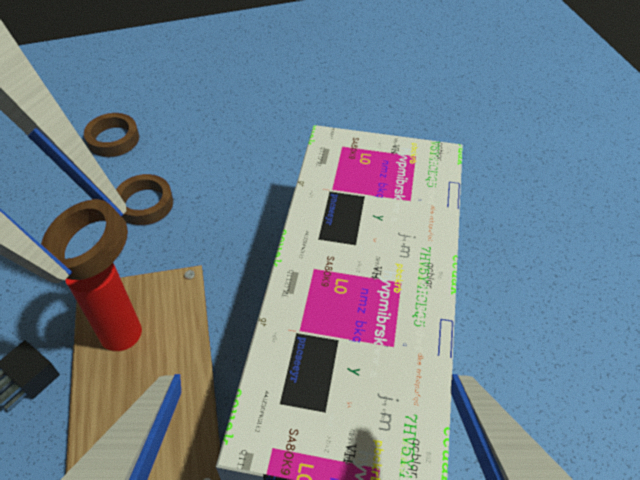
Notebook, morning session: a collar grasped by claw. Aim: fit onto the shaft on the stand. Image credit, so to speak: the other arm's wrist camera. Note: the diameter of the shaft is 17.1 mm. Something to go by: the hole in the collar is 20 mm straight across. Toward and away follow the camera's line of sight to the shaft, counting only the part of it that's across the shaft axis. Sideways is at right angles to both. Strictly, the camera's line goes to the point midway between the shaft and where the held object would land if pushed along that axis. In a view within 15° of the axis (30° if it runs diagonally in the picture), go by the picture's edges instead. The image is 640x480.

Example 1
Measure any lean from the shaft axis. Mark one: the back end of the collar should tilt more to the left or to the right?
right

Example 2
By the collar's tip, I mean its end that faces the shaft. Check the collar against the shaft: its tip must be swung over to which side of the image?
Left

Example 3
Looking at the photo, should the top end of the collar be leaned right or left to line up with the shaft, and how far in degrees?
Right, 15.1°

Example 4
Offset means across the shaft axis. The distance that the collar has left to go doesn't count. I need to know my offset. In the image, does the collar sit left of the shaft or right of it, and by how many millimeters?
Right of it, 4.2 mm

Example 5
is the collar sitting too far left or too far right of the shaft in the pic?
too far right
